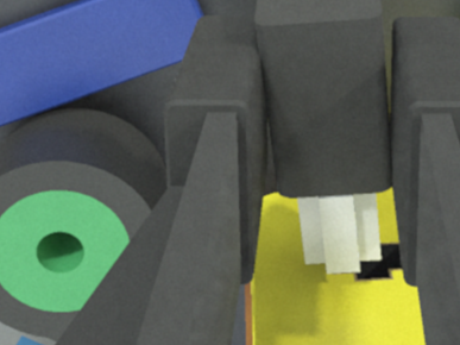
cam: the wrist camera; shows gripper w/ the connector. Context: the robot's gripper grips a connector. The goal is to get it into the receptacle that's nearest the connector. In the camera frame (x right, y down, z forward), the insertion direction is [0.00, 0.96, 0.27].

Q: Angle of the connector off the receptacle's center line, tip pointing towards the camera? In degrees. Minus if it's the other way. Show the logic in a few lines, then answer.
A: Tip at (342, 247)
30 mm back along its center line: (326, 88)
If it were straight, that would be at (344, 70)
The difference has a component of 14.9 px towards the camera
At about 2.86 px/mm, that's 14.9 / 2.86 = 5.2 mm
Its back end leans asin(5.2 / 30) = 10° that way, so its tip points away from the camera
=> -10

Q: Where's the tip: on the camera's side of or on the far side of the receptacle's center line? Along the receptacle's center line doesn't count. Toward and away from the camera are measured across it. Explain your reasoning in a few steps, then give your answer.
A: Tip at (342, 247), receptacle at (368, 257)
Gap along the axis ≈ 4.8 mm
Pushed straight in, it lands at (342, 274)
Its miss has a component of 17.1 px towards the camera
Scale that way ≈ 3.79 px/mm
Offset = 17.1 / 3.79 = 4.5 mm
=> camera's side

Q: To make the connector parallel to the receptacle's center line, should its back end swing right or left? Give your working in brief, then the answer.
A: Tip at (342, 247)
30 mm back along its center line: (326, 88)
If it were straight, that would be at (344, 70)
The difference has a component of 16.1 px left
At about 6.87 px/mm, that's 16.1 / 6.87 = 2.3 mm
Its back end leans asin(2.3 / 30) = 4° that way, so its tip points right
=> right

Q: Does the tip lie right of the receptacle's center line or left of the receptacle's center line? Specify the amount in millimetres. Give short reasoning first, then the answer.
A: Tip at (342, 247), receptacle at (368, 257)
Gap along the axis ≈ 4.8 mm
Pushed straight in, it lands at (342, 274)
Its miss has a component of 26.1 px left
Scale that way ≈ 6.25 px/mm
Offset = 26.1 / 6.25 = 4.2 mm
=> left, 4.2 mm

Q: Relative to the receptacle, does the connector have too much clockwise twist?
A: Yes.

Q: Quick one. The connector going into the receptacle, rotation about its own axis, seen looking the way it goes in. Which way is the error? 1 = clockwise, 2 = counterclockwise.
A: 1
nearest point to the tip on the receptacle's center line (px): (369, 231)
